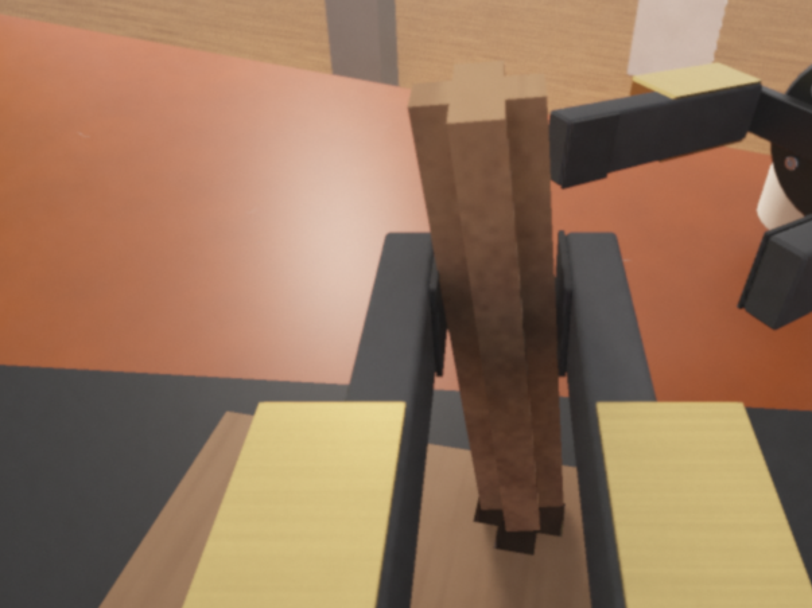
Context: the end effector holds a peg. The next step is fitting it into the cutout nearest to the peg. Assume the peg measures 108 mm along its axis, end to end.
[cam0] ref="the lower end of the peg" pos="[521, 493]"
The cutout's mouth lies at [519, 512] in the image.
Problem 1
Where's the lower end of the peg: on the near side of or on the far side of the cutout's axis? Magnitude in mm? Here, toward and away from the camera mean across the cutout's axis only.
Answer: far side, 3.8 mm

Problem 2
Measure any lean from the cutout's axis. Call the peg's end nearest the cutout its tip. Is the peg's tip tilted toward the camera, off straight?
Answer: No.

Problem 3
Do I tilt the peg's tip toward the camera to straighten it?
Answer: Yes.

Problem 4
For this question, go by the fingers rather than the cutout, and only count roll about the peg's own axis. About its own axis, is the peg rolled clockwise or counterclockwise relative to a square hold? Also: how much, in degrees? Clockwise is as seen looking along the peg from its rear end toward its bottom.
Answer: 0°

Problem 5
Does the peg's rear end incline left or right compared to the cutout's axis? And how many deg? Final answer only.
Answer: left, 7°

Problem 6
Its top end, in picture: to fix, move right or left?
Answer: right

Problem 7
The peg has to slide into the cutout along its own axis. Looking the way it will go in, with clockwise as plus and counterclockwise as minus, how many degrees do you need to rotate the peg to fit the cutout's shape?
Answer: +9°

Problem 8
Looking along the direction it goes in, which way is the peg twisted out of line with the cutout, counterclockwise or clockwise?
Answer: It's twisted 9° counterclockwise out of line.

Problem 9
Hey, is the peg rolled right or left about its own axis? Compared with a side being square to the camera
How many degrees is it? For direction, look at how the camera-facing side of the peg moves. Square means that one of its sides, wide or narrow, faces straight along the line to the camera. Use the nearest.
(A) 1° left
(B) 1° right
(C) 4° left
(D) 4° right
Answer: C

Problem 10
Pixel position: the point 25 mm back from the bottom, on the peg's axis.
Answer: [515, 432]

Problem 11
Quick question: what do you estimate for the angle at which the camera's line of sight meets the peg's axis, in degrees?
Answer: 33°

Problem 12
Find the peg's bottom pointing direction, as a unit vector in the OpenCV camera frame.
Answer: [0.08, 0.76, 0.65]

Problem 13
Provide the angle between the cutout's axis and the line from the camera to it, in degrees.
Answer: 35°

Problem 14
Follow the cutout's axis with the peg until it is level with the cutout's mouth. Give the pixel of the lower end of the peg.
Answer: [521, 499]
